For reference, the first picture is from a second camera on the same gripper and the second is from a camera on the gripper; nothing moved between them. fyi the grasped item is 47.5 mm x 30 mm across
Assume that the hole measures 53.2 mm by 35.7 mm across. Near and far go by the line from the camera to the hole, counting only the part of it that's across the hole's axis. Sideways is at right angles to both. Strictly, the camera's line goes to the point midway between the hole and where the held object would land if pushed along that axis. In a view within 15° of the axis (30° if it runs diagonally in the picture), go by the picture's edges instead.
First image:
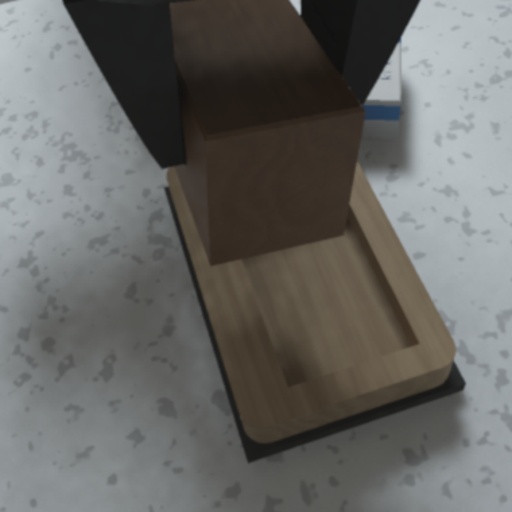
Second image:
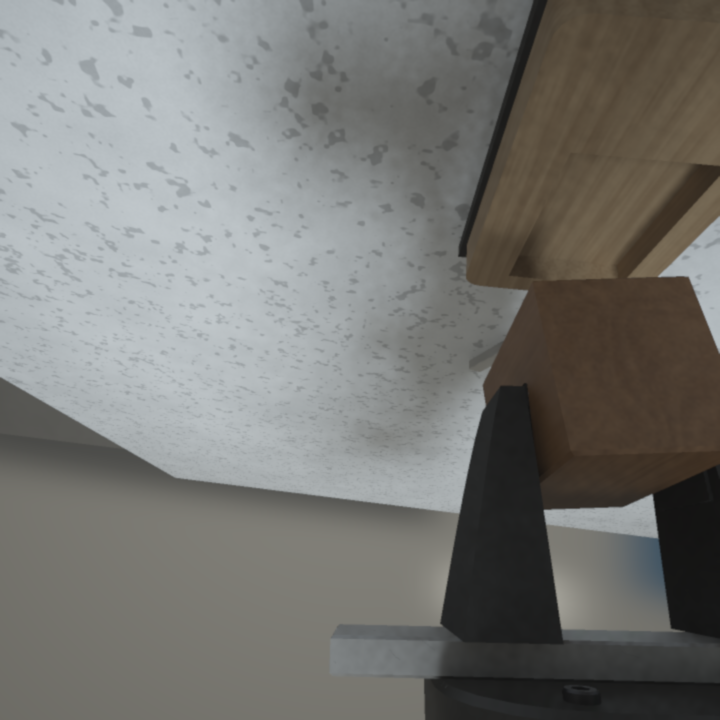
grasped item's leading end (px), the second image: (566, 337)
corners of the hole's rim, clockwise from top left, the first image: (230, 227), (343, 192), (419, 343), (287, 387)
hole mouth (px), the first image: (318, 281)
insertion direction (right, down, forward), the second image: [0.12, -0.92, 0.38]
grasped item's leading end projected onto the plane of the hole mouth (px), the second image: (560, 203)

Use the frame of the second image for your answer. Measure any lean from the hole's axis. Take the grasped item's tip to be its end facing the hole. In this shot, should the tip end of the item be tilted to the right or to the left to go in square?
It should be tilted to the right.

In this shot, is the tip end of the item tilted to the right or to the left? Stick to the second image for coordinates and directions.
It's tilted to the left.
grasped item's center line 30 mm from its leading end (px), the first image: (246, 69)
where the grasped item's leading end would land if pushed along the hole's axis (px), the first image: (260, 269)
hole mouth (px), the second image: (598, 230)
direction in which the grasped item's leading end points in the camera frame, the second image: [-0.03, -0.89, 0.46]
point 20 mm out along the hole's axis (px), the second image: (603, 293)
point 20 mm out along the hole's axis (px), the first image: (316, 240)
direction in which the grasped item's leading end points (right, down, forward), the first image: [-0.02, 0.65, 0.76]
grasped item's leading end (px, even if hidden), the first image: (245, 179)
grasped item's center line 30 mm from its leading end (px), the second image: (598, 464)

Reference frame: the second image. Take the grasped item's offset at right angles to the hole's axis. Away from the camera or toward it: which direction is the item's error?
Toward the camera.

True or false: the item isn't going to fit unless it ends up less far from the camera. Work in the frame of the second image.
False

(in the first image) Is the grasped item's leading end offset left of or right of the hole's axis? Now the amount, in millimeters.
left, 15.8 mm

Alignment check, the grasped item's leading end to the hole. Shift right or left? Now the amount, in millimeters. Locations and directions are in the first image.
right, 15.8 mm
